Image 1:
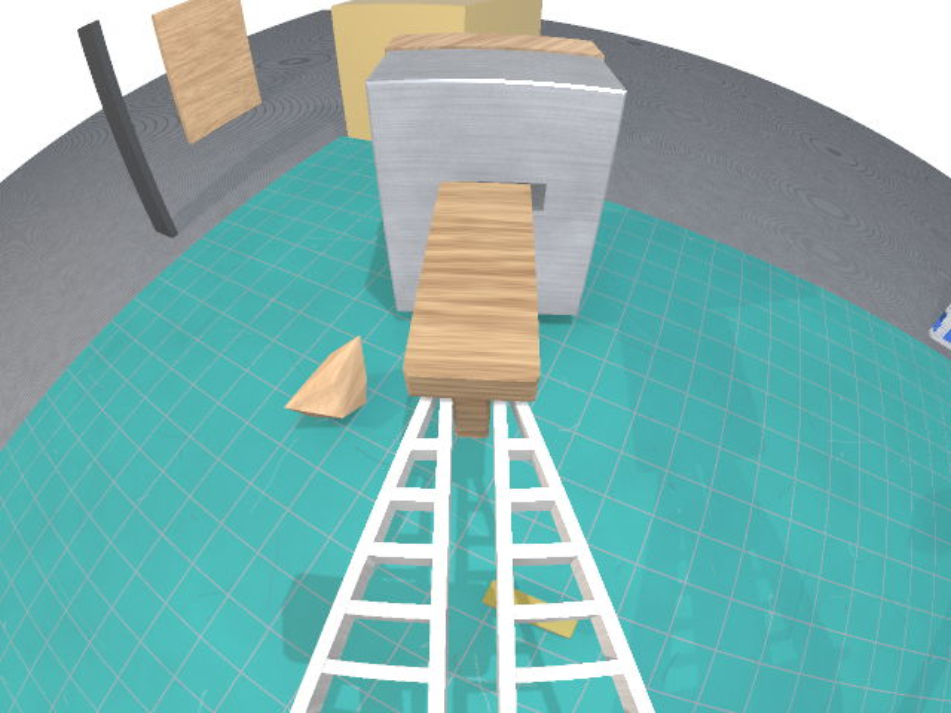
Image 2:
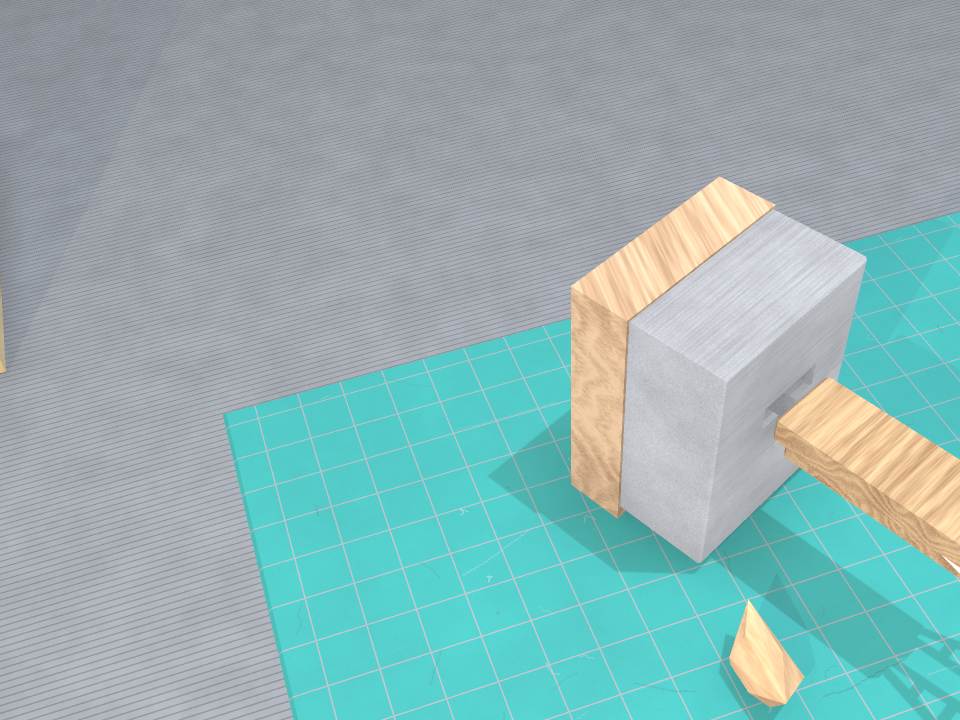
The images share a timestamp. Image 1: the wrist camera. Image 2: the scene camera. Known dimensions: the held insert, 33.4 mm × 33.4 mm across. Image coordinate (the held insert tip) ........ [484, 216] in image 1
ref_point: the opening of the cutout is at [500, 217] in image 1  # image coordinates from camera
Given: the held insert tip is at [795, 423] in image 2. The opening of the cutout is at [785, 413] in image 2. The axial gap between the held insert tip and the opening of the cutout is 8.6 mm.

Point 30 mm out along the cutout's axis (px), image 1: [501, 263]
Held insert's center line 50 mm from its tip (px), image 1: [478, 308]
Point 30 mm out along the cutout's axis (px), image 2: [846, 451]
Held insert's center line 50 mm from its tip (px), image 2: [899, 493]
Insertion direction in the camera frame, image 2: [-0.70, -0.49, 0.53]
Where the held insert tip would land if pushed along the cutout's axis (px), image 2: [778, 412]
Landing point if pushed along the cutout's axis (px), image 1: [485, 204]
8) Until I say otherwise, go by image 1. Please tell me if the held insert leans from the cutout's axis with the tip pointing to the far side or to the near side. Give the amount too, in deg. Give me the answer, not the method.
Near side, 1 deg
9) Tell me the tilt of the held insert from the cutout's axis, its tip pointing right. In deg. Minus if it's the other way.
+2
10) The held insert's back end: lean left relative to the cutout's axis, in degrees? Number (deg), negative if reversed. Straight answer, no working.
+2
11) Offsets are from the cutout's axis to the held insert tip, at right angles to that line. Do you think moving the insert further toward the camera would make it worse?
Yes
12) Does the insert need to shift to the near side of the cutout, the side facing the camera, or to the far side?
far
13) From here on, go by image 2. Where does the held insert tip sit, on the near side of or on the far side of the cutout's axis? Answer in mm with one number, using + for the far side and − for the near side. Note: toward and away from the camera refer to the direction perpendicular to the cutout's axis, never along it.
-9.0
